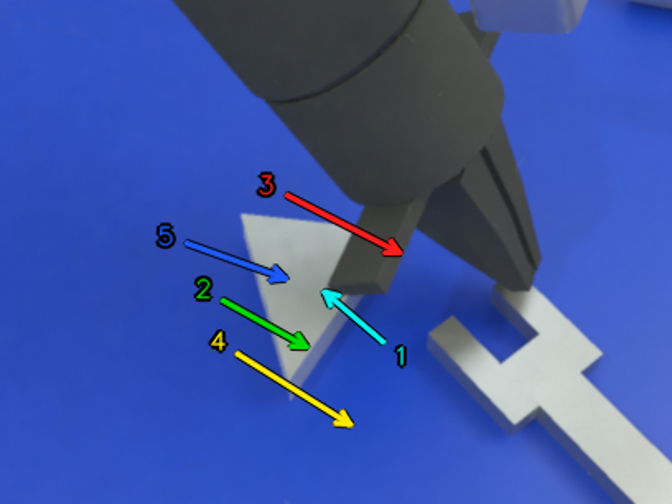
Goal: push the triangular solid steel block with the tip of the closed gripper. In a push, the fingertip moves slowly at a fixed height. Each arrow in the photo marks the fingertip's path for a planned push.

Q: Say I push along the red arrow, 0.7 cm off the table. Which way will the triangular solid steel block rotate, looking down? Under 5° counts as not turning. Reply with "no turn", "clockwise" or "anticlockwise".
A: clockwise
